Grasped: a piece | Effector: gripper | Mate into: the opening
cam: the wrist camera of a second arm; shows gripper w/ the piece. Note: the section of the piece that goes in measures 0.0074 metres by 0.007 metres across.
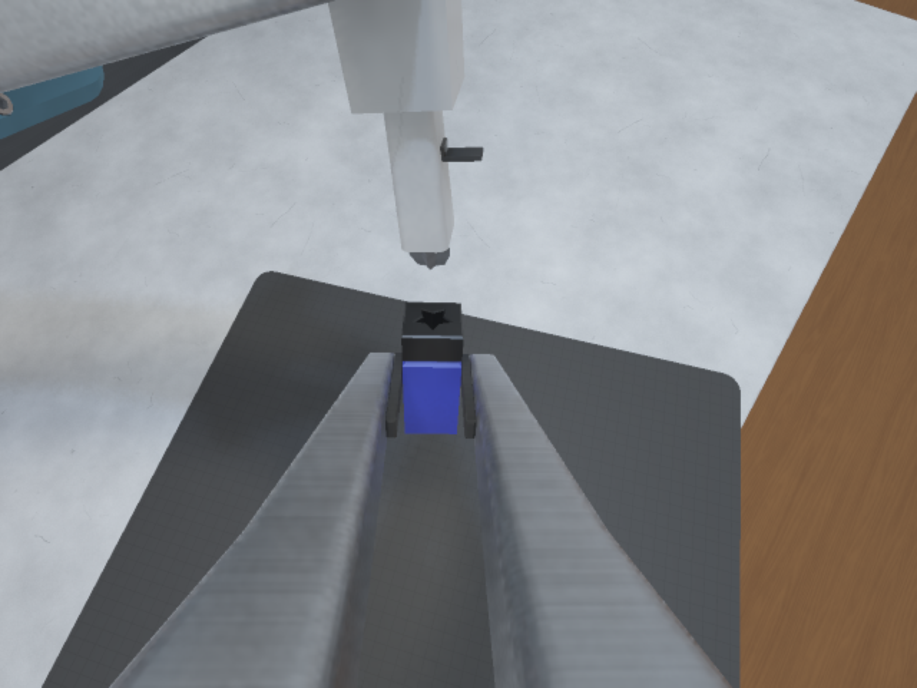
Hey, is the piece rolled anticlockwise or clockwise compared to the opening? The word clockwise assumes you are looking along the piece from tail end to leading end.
clockwise

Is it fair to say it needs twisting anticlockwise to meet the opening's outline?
Yes

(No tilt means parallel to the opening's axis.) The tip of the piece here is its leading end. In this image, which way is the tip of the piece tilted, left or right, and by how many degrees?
Right, 7 degrees

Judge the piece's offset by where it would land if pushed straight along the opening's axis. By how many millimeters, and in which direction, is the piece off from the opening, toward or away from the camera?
6.6 mm toward the camera

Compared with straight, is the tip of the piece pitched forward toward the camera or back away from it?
The tip is pitched back away from the camera.

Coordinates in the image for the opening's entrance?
(432, 318)

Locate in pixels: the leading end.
(432, 262)

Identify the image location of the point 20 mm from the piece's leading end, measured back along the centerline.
(418, 152)

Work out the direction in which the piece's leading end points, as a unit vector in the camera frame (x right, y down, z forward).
[0.07, 0.71, 0.70]

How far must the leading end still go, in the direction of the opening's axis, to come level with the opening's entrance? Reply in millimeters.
17.2 mm

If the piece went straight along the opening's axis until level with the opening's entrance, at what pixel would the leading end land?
(430, 336)
